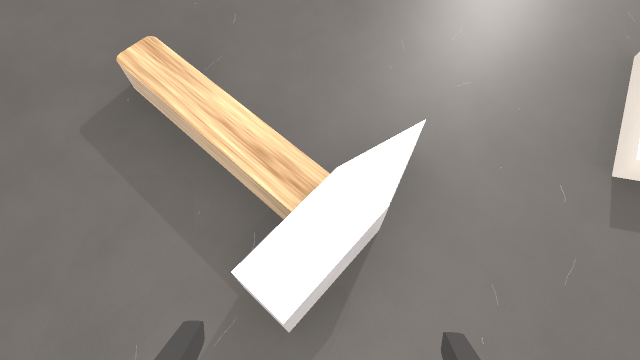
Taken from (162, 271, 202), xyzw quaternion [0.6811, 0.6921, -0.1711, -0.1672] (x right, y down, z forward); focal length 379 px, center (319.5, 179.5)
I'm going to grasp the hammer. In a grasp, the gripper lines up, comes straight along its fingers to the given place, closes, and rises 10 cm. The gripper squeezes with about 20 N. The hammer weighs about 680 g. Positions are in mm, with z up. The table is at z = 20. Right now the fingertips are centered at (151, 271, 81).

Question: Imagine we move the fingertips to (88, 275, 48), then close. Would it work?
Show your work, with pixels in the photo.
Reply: Open fingertips: (254, 190) and (412, 196)
Their height above the table: 28 mm
Way in: clear.
The fingers overlap it by 6 mm from their tips.
They meet a corner or a slope.
That's too steep for friction to hold.
Answer: No.
